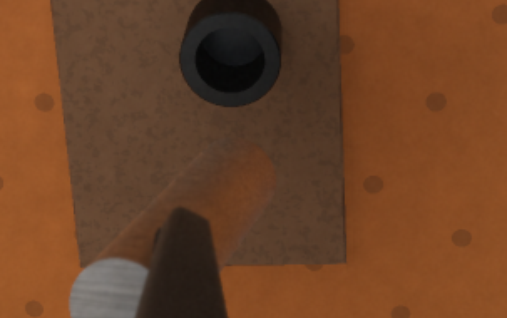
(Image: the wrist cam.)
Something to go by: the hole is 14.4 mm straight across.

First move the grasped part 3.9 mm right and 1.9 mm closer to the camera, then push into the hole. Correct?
No. That move goes the wrong way. Tilt the grasped part's tail end 14 degrees right and 6 degrees farther from the camera, pivoting on its tip. Move the grasped part 3.9 mm left and 1.9 mm closer to the camera. Then slide it straight in.
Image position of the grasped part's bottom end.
(235, 177)
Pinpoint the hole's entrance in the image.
(229, 60)
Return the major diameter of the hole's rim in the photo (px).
70
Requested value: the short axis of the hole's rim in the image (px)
65
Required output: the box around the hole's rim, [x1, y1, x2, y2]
[195, 27, 264, 92]
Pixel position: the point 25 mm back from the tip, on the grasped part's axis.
(187, 234)
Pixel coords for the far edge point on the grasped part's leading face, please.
(229, 215)
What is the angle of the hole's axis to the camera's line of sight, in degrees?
21
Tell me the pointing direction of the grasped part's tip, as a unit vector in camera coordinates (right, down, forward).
[0.29, -0.16, 0.94]
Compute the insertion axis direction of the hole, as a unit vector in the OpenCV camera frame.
[0.07, -0.29, 0.95]
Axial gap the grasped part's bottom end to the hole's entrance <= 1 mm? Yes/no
No
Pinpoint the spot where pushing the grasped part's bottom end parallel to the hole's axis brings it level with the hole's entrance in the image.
(247, 71)
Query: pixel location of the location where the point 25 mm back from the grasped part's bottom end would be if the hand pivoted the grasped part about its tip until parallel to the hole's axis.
(226, 259)
